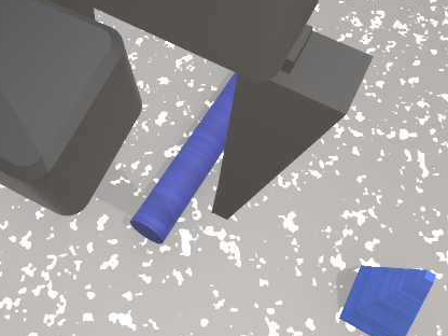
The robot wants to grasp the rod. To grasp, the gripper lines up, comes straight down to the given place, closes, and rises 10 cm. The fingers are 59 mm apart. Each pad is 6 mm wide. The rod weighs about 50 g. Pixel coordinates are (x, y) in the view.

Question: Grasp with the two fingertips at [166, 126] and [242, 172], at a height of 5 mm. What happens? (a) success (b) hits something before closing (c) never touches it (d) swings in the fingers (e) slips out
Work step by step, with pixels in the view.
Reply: Way in: clear.
The fingers overlap it by 18 mm from their tips.
Width at the pads: 22 mm
Once gripped, the pads press on it head-on.
Weight: about 50 g
Center of mass: [204, 146], 2 mm horizontally from the middle of where it's gripped
The pads can hold that.
Answer: a
